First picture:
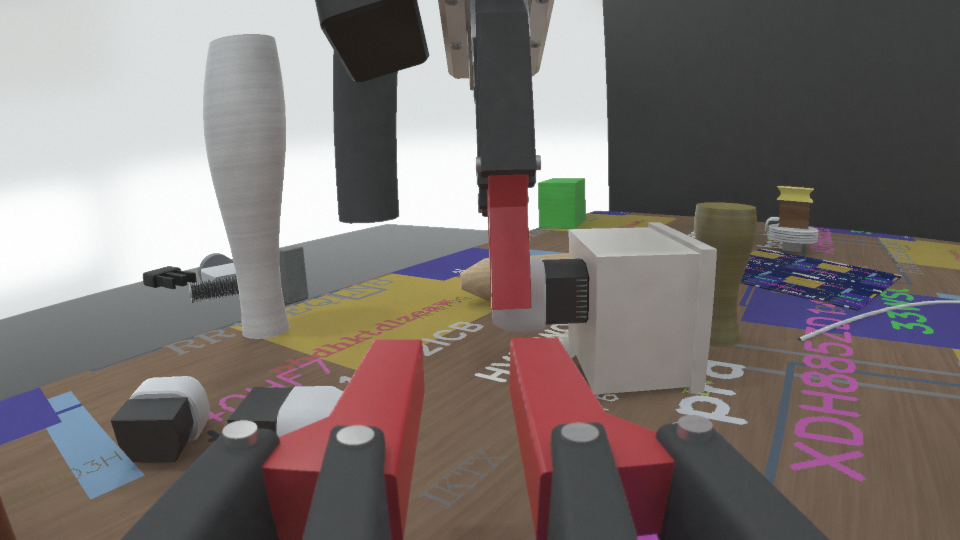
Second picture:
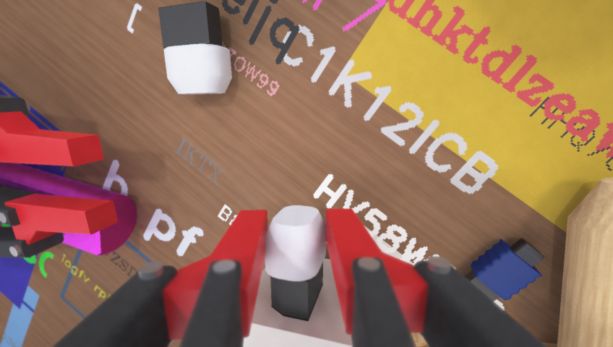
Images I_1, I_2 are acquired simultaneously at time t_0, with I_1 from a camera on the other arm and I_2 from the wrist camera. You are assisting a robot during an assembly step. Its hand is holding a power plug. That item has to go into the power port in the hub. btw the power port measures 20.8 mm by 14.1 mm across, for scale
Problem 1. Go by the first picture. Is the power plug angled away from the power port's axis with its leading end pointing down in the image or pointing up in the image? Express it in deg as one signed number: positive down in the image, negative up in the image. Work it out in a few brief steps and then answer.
Leading end at (584, 292)
30 mm back along its center line: (495, 296)
If it were straight, that would be at (495, 296)
The difference has a component of 0.1 px up in the image
At about 3.01 px/mm, that's 0.1 / 3.01 = 0.0 mm
Its back end leans asin(0.0 / 30) = 0° that way
Final answer: 0

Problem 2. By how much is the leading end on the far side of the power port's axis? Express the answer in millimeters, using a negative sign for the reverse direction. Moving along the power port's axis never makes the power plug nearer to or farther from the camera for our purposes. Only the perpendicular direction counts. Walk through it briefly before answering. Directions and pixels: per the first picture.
The first picture: leading end at (584, 292), power port at (584, 292)
The second picture: leading end at (297, 296), power port at (297, 297)
Let g be the gap along the axis, d the offset away from the first picture's camera, and s the offset downward in the first picture
s ≈ 0.0 mm
In the first picture it looks 0.2 mm out along the axis: 0.98 g + 0.18 d = 0.2
In the second picture it looks 0.0 mm across the axis (right is positive): 1.0 d + 0.04 s = 0.0
Solving: g = 0.2 mm, d = 0.0 mm
Final answer: 0.0

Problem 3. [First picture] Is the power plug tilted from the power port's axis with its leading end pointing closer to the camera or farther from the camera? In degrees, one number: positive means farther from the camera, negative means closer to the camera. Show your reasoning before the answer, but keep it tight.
If it were straight, the power plug would be seen about 79° from end-on
It's seen about 79° from end-on
Its back end leans 79 - 79 = 0°
Final answer: 0

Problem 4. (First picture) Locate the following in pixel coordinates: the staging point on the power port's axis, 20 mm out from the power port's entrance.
(525, 295)

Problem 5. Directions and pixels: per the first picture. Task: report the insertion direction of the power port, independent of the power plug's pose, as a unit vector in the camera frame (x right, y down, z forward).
[1.00, -0.04, 0.00]

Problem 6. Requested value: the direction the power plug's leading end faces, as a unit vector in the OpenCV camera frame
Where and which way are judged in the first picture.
[1.00, -0.04, 0.00]

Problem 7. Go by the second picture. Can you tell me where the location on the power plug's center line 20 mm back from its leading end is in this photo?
(296, 245)

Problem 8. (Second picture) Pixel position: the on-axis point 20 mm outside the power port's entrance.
(296, 246)

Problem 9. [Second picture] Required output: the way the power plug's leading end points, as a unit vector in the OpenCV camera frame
[0.00, 0.97, 0.25]

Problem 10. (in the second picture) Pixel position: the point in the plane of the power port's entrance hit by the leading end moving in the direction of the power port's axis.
(297, 297)

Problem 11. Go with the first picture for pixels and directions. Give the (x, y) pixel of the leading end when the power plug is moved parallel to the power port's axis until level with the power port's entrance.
(584, 292)
